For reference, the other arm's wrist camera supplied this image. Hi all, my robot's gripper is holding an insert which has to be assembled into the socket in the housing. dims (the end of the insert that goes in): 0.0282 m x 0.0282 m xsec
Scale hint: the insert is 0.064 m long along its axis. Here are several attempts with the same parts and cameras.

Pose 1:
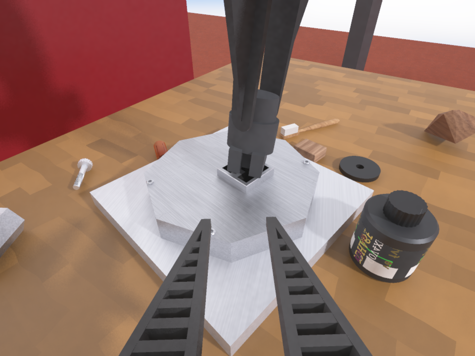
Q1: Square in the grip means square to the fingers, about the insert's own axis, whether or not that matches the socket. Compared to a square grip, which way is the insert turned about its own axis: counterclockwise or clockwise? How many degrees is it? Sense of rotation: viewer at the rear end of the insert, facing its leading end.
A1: 31 degrees counterclockwise

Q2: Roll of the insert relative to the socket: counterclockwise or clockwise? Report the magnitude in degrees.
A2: 31 degrees counterclockwise

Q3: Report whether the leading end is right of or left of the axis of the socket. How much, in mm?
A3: 1.4 mm right

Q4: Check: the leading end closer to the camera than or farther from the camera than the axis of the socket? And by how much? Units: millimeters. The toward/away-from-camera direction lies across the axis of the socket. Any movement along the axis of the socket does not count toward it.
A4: 1.5 mm farther

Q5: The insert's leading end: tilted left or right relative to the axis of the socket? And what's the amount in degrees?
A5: 5 degrees left
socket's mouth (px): [245, 167]
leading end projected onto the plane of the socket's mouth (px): [247, 166]

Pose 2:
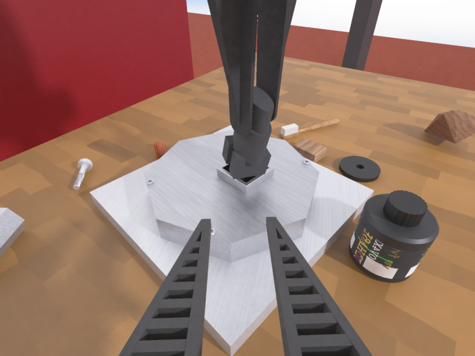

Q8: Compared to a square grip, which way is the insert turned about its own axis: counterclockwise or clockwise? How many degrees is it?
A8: 24 degrees clockwise

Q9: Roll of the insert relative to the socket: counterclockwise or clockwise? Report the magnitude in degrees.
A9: 24 degrees clockwise

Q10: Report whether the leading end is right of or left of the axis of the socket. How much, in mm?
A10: 2.3 mm left

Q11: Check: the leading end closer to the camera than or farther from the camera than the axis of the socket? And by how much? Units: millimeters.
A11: 2.2 mm closer

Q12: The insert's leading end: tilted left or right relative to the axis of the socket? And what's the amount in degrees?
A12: 10 degrees left
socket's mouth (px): [245, 167]
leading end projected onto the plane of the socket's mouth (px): [242, 169]

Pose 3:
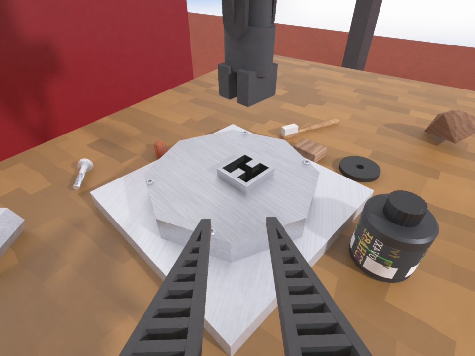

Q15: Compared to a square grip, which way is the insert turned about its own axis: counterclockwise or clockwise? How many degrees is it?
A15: 0 degrees

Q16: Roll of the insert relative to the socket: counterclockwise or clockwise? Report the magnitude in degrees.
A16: 0 degrees

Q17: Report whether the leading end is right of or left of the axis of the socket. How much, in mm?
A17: 0.0 mm

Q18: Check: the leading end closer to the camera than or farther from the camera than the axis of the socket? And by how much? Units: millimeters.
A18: 0.0 mm

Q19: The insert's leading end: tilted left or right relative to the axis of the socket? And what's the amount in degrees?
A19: 0 degrees
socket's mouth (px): [245, 167]
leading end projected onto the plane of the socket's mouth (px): [245, 167]

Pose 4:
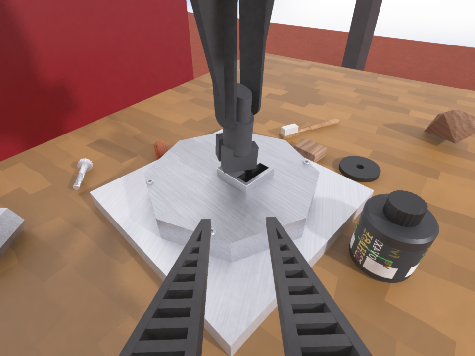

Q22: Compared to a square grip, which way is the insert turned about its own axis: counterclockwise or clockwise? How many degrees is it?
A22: 32 degrees clockwise

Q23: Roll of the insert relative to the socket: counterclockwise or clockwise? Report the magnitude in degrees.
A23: 28 degrees clockwise

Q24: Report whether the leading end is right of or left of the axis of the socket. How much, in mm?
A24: 8.8 mm left

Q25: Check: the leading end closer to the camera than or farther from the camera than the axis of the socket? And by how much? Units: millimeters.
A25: 6.9 mm farther

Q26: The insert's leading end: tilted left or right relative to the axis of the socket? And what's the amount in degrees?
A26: 3 degrees left
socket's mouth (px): [245, 167]
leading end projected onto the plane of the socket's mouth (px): [235, 163]

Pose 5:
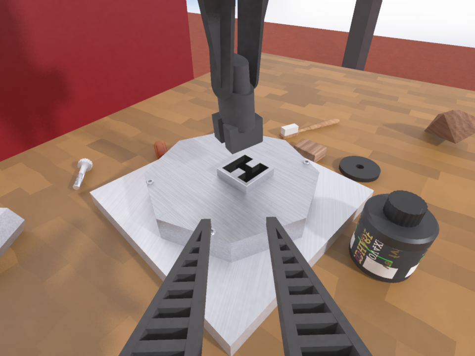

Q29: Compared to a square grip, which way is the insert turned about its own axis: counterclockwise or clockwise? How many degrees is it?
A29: 15 degrees clockwise

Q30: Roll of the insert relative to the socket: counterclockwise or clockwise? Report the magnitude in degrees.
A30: 15 degrees clockwise

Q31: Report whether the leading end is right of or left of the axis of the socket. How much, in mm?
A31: 6.1 mm left

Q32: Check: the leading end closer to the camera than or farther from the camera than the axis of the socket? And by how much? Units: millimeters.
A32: 3.1 mm farther

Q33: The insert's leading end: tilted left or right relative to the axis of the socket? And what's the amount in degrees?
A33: 4 degrees right
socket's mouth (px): [245, 167]
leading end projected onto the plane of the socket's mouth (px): [238, 165]

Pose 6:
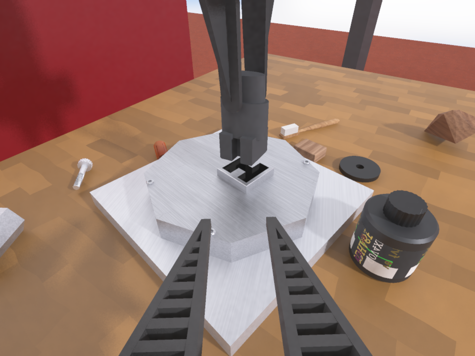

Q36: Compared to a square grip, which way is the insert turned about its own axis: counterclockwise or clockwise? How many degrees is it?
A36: 16 degrees counterclockwise

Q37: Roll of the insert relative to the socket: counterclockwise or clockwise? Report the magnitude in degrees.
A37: 16 degrees counterclockwise

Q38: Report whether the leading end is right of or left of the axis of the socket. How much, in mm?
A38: 1.4 mm left

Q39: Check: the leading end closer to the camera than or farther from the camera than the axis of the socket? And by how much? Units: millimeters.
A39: 1.6 mm closer

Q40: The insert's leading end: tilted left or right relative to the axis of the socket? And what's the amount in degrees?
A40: 1 degree right
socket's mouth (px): [245, 167]
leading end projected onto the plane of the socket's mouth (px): [243, 168]
